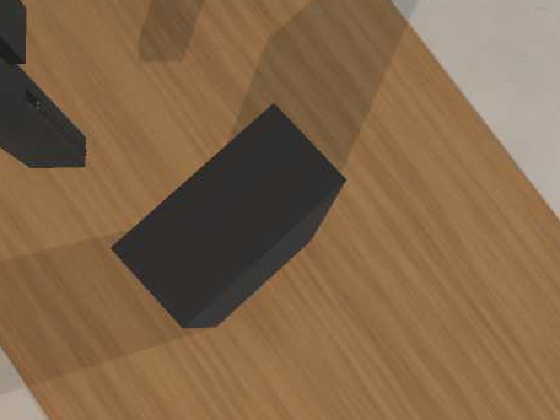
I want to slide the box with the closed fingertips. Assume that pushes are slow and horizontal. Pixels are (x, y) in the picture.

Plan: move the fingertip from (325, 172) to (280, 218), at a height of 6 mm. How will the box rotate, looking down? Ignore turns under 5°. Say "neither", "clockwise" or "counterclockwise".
neither
